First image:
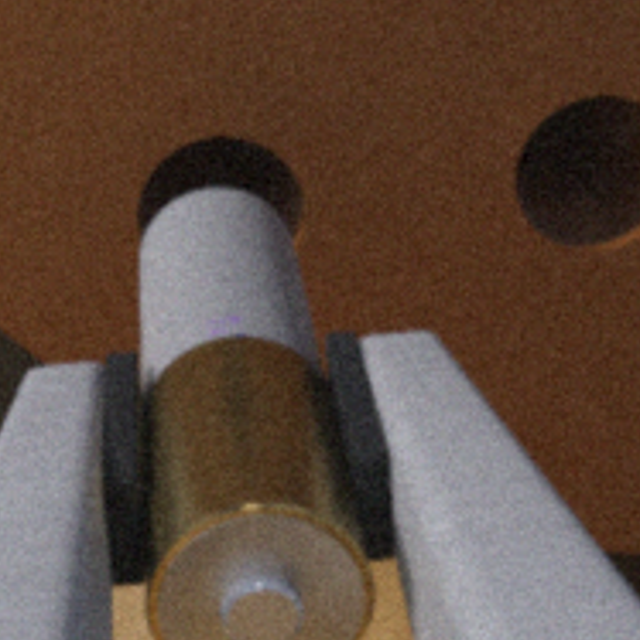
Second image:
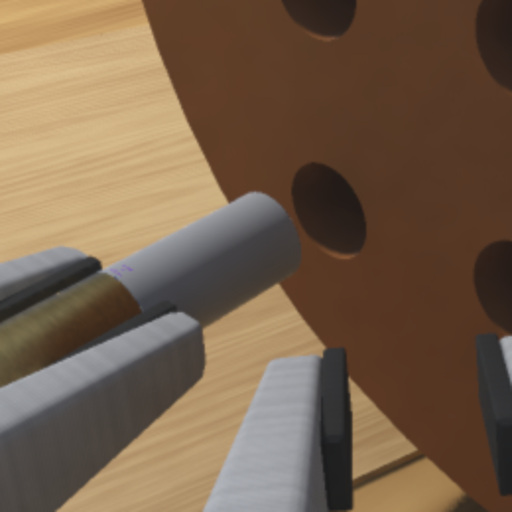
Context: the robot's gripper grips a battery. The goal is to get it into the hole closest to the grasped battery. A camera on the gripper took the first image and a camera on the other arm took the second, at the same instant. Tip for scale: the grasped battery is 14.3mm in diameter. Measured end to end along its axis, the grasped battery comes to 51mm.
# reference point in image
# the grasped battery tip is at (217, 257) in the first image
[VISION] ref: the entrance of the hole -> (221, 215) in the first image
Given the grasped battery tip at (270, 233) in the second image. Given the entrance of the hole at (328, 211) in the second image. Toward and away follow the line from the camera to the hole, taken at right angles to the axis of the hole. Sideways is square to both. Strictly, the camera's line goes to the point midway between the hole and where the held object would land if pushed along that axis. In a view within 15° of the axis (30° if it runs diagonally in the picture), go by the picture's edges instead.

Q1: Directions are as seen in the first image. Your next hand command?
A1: It's lined up and straight, so push it straight in.
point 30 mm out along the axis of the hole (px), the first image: (240, 361)
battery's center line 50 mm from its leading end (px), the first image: (261, 606)
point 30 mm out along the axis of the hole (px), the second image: (181, 292)
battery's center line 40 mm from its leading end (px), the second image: (45, 361)
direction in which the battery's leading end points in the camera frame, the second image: [0.64, -0.35, 0.68]
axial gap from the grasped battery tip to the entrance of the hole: 11.7 mm
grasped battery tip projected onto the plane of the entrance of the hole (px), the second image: (323, 204)
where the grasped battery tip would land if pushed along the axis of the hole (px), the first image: (211, 208)
